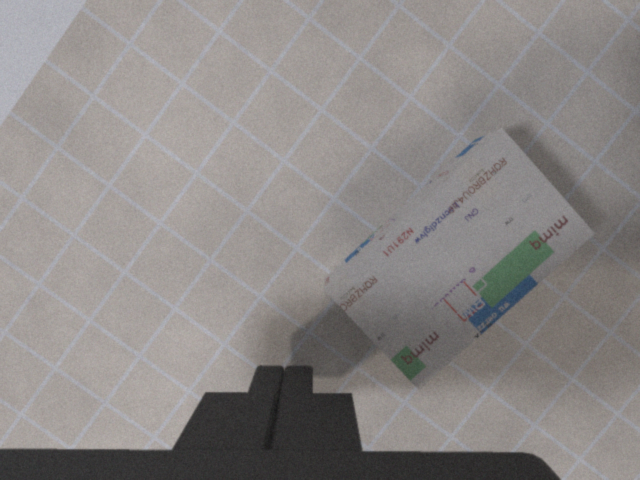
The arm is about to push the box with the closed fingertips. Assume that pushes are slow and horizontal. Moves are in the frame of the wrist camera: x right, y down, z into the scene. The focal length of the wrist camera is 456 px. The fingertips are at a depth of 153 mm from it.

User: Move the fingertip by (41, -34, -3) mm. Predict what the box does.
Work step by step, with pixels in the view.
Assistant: The push goes from (284, 386) to (407, 285).
In the view, it goes mostly right.
The center of mass is at (448, 257).
The push's line passes through the center of mass.
Pushing right, through the center of mass, slides it with almost no turn.
Answer: It slides along with almost no turn.
